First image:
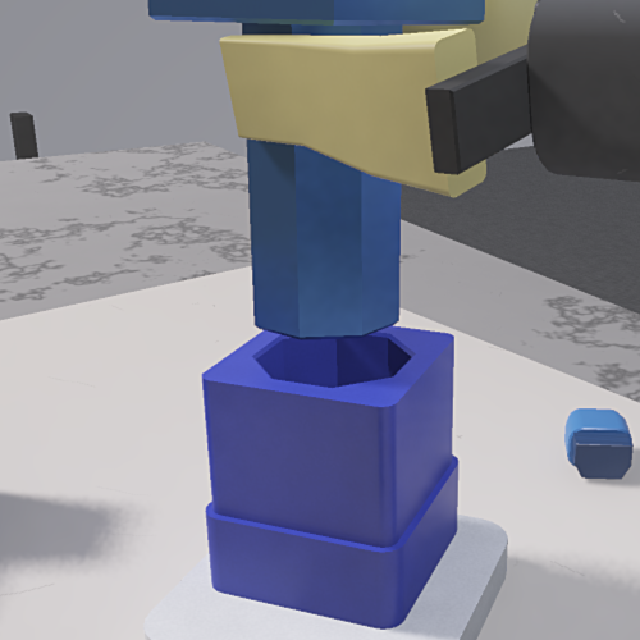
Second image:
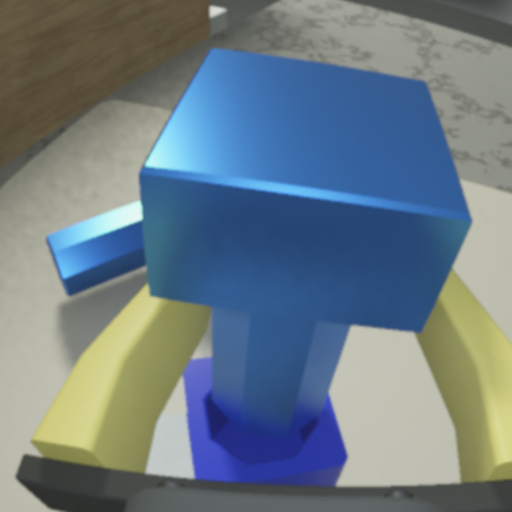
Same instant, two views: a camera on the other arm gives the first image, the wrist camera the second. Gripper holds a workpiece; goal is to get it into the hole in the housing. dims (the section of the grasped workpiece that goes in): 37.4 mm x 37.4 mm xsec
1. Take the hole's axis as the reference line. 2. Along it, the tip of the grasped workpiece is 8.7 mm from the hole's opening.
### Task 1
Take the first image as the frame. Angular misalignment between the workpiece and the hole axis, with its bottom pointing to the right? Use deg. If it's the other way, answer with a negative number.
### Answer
-1
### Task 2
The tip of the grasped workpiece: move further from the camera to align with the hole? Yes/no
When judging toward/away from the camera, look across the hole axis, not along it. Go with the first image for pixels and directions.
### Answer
No
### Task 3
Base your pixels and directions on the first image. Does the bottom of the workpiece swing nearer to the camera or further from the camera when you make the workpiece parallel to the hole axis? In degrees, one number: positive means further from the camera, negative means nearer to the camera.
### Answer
3
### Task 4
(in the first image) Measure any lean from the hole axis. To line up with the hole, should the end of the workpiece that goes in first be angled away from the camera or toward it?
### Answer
away
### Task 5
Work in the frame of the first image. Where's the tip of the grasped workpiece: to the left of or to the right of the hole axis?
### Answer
Left
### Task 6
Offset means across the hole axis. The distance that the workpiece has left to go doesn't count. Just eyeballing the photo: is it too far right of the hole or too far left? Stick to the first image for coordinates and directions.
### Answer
It's too far left.
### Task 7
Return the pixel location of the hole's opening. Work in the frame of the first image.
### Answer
(334, 354)
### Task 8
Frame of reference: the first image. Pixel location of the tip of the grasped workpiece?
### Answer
(325, 318)
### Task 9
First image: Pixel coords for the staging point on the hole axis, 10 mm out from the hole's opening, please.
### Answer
(333, 319)
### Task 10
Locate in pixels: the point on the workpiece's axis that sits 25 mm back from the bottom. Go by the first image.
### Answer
(324, 225)
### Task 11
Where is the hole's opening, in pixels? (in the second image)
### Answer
(260, 411)
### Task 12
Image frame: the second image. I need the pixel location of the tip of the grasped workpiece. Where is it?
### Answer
(268, 389)
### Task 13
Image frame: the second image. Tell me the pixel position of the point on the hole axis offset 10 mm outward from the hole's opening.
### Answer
(261, 397)
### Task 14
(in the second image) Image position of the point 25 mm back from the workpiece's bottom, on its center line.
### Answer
(275, 348)
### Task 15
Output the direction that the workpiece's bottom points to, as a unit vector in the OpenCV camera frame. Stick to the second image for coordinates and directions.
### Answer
[-0.14, 0.74, 0.66]
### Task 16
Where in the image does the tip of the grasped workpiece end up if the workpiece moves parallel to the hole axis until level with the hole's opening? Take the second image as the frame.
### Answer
(267, 401)
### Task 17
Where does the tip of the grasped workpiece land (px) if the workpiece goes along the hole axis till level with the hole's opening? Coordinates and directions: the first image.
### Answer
(326, 349)
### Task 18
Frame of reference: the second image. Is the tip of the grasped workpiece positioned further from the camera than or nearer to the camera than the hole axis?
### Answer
Further
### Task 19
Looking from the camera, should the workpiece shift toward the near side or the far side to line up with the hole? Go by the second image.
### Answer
Near side
